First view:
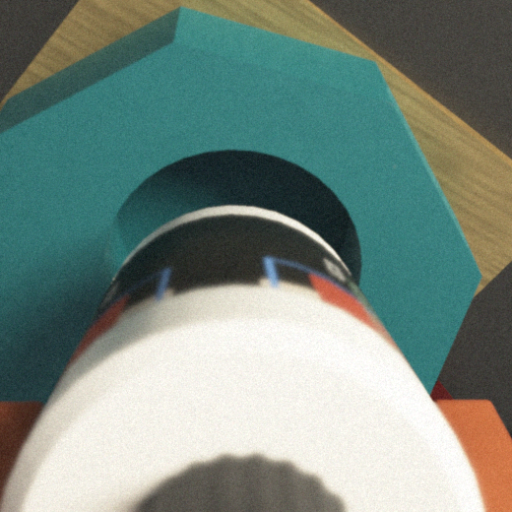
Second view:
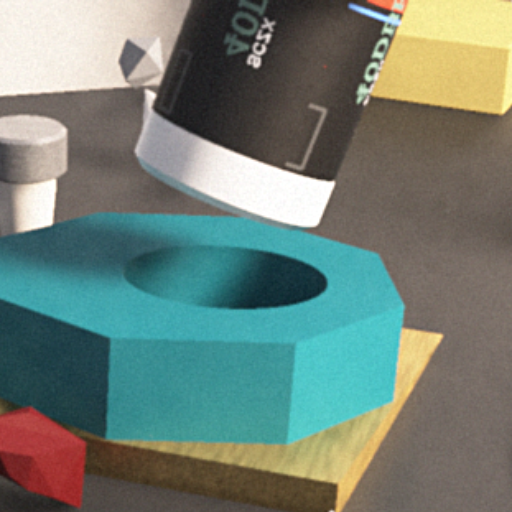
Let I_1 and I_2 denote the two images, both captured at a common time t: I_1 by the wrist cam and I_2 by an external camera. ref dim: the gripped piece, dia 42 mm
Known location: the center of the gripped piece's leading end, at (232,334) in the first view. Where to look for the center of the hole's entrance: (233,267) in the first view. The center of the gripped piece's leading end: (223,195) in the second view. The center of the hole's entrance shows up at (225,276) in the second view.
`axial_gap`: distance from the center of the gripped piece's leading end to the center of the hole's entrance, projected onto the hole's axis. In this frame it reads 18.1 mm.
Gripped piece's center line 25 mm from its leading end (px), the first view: (234,381)
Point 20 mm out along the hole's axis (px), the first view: (232,331)
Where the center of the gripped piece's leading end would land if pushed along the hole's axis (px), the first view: (233,276)
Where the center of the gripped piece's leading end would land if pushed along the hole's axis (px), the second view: (217,276)
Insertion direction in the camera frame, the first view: [-0.01, -0.38, 0.92]
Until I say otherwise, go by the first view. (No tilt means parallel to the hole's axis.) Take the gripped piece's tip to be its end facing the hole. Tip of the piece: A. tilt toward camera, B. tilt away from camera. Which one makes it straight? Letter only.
A
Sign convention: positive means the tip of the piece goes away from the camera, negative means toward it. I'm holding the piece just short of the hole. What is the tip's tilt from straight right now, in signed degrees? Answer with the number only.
19
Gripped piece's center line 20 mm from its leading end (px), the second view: (258,106)
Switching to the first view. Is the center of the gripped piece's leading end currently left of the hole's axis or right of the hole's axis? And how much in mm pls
0.1 mm right
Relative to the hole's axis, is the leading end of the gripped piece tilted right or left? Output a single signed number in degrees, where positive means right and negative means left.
-1
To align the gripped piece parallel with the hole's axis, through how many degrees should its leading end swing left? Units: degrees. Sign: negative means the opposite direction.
-1
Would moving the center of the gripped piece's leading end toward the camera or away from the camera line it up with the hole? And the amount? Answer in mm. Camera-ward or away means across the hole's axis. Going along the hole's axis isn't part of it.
1.8 mm toward
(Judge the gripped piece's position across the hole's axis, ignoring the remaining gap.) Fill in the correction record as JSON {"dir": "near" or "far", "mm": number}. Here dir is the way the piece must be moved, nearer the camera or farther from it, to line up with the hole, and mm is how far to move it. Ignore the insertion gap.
{"dir": "near", "mm": 1.8}
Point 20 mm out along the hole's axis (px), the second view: (231,186)
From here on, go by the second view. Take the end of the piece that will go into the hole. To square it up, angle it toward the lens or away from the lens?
Away from the lens
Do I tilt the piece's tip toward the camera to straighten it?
No.
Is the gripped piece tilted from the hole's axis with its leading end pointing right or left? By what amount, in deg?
18 degrees left
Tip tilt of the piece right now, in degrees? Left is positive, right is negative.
+18°
